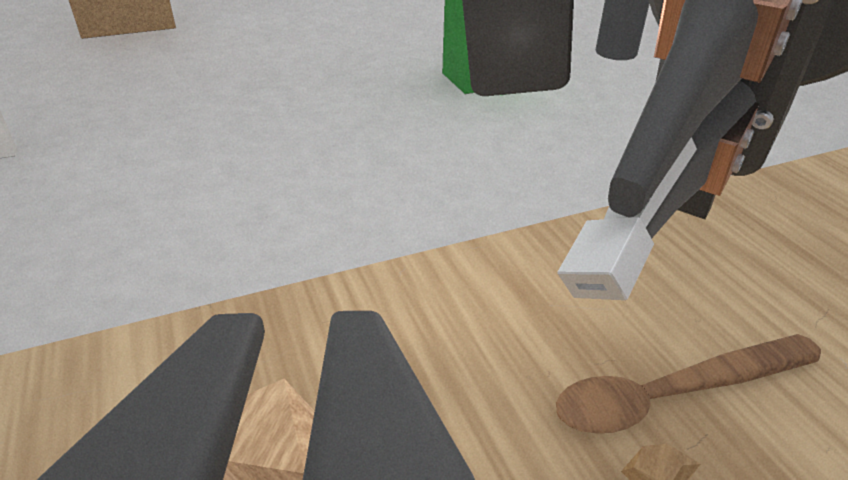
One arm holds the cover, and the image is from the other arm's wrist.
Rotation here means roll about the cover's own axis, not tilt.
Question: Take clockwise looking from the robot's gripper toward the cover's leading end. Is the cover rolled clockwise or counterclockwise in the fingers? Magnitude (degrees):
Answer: 31° clockwise
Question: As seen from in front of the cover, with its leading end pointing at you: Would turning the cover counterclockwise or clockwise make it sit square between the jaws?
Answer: clockwise
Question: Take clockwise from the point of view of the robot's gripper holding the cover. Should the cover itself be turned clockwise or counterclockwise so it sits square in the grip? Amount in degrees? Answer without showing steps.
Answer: 31° counterclockwise
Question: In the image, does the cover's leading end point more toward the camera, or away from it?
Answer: toward
